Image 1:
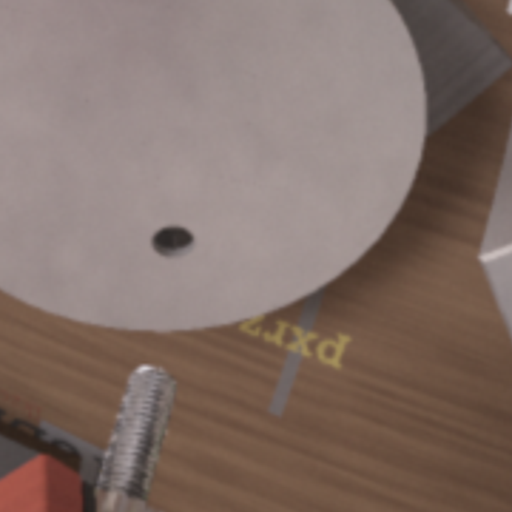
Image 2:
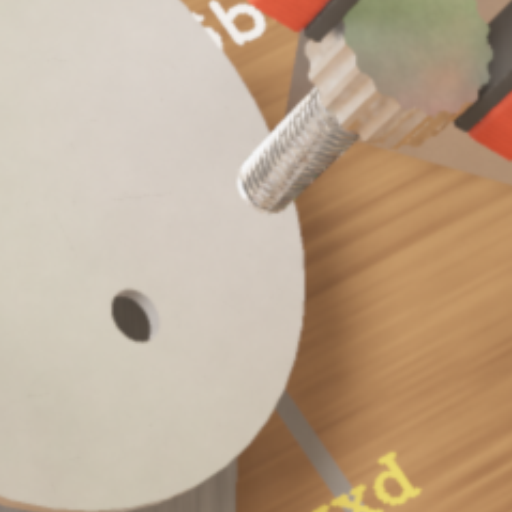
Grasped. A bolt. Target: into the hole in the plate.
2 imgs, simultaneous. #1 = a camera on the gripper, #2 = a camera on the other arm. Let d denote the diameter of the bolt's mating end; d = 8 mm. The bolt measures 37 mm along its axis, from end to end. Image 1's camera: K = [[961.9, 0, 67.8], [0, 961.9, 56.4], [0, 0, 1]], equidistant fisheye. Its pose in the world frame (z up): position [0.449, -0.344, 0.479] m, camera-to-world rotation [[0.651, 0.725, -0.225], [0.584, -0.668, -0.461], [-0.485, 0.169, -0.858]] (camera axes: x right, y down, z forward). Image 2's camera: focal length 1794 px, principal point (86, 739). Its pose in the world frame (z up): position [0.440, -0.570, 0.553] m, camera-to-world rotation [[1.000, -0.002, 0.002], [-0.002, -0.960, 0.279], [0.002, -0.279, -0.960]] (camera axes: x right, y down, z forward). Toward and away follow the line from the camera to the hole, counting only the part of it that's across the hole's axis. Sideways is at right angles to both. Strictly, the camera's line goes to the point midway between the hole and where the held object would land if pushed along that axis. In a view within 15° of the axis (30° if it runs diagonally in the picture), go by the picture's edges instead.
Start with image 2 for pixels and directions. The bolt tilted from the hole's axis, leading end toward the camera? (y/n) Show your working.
If it were straight, the bolt would be seen about 47° from end-on
It's seen about 38° from end-on
Its rear end leans 47 - 38 = 9° toward the camera, so its leading end points away from the camera
So: no

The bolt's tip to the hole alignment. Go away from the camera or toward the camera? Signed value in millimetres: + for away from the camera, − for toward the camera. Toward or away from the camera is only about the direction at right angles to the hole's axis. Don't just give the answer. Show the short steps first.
Image 2: leading end at (263, 186), hole at (135, 315)
Image 1: leading end at (153, 382), hole at (173, 242)
Let g be the gap along the axis, d the offset away from image 2's camera, and s the offset downward in image 2
s ≈ -2.9 mm
In image 2 it looks 22.7 mm out along the axis: 0.67 g + 0.75 d + 0.01 s = 22.7
In image 1 it looks -2.5 mm across the axis (right is positive): 0.99 d + 0.13 s = -2.5
Solving: g = 36.3 mm, d = -2.1 mm
So: +2.1
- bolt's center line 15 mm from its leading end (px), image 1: (133, 454)
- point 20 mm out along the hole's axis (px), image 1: (171, 319)
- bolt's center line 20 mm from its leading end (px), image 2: (341, 108)
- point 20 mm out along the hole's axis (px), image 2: (213, 254)
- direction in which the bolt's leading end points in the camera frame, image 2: [-0.37, 0.17, 0.91]
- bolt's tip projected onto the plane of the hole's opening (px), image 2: (114, 306)
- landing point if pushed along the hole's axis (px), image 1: (160, 231)

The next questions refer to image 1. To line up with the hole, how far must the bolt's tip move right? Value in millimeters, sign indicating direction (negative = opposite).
+2.5

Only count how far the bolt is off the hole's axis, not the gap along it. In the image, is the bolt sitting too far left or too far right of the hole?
Left
